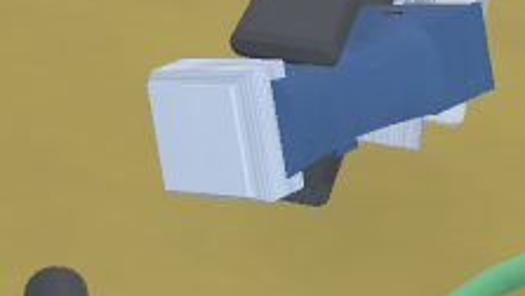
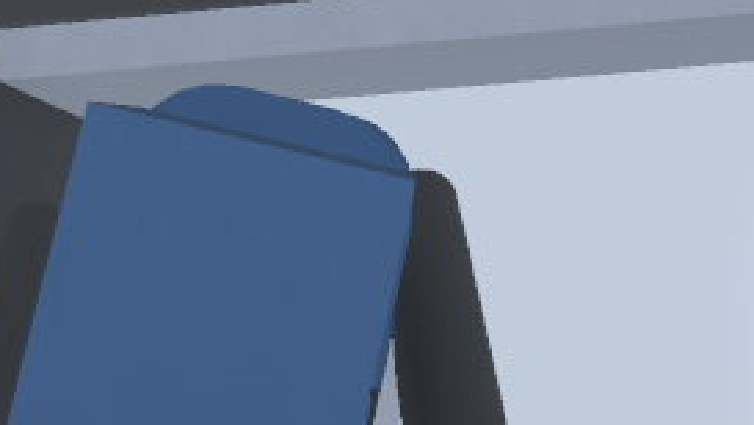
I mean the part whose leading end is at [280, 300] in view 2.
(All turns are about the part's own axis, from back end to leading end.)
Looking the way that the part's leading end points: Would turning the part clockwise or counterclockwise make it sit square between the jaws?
counterclockwise
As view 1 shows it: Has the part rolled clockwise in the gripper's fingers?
no
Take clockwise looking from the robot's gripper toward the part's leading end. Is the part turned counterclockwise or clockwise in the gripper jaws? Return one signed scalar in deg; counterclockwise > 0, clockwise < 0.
-18
